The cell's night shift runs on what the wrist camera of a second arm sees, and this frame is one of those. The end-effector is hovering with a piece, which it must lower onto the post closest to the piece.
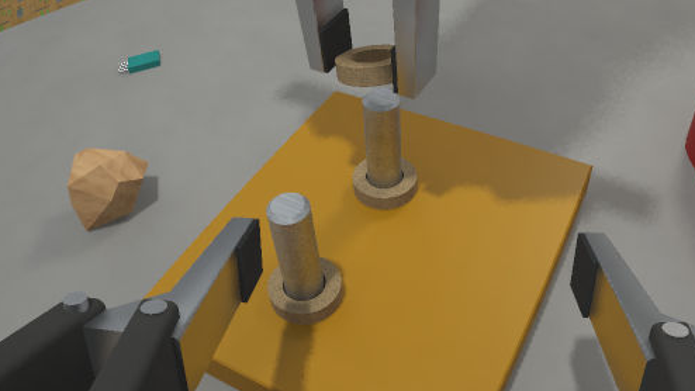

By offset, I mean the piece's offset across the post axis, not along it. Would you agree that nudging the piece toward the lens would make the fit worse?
Yes

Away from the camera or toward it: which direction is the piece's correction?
Away from the camera.

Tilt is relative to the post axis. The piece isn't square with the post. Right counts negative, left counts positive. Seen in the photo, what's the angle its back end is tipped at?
4°

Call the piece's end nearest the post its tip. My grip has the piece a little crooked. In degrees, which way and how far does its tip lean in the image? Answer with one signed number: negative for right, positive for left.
-4°

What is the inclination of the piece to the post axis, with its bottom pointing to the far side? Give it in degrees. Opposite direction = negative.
-15

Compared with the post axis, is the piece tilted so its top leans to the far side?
yes
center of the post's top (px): [381, 96]
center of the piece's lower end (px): [374, 74]
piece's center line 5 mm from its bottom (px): [372, 57]
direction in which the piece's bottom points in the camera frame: [0.09, 0.86, 0.51]
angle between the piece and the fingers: 18°
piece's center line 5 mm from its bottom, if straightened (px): [373, 59]
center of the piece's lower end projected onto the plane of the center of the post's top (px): [375, 102]
